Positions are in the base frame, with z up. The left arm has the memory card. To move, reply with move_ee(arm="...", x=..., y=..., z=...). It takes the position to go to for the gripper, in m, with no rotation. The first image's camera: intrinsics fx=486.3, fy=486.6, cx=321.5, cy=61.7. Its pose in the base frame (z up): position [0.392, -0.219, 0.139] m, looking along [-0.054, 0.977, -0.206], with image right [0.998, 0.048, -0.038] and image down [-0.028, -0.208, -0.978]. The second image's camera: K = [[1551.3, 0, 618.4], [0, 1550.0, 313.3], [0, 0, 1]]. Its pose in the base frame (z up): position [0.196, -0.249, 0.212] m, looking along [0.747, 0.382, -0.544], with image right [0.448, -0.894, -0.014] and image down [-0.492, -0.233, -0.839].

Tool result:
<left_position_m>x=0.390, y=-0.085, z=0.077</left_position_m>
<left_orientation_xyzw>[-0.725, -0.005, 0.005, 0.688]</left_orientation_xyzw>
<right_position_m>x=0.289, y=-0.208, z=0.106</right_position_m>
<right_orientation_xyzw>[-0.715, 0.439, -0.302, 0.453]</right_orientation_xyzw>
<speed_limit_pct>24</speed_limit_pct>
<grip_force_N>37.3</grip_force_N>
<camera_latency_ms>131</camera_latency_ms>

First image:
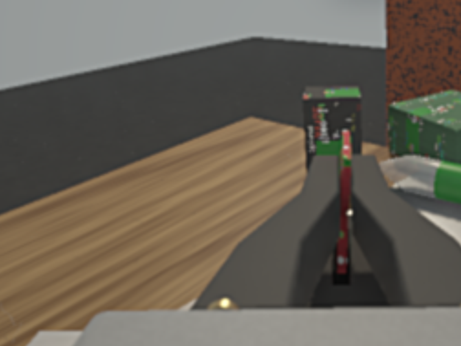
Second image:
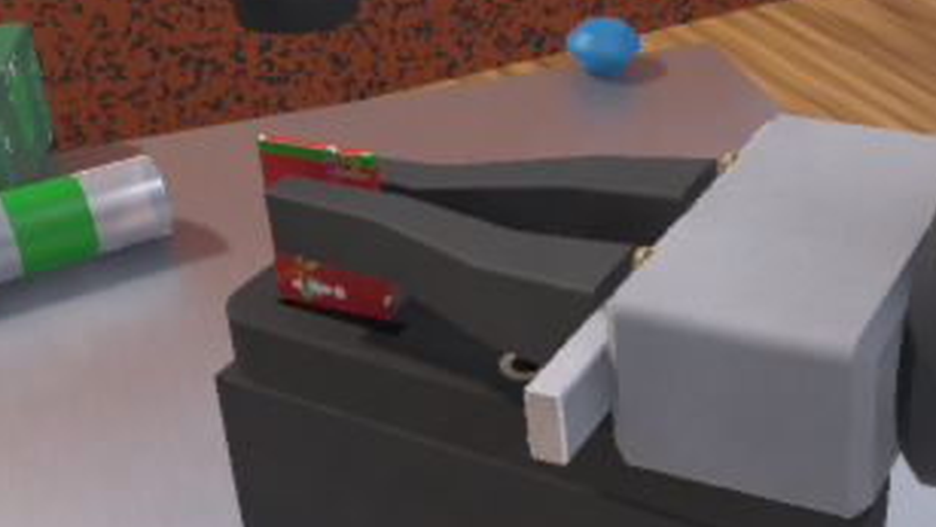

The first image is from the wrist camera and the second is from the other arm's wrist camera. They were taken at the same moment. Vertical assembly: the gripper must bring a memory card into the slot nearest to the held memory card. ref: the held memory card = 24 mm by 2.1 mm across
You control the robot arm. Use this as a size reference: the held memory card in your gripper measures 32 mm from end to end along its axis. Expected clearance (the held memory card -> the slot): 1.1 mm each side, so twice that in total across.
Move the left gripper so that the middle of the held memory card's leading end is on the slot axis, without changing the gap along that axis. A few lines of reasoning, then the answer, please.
Now at x=0.390, y=-0.085, z=0.077
Move by x=0.000, y=-0.001, z=0.000
x: 0.390 + 0.000 = 0.390
y: -0.085 - 0.001 = -0.086
z: 0.077 + 0.000 = 0.077
Final answer: move_ee(arm="left", x=0.390, y=-0.086, z=0.077)
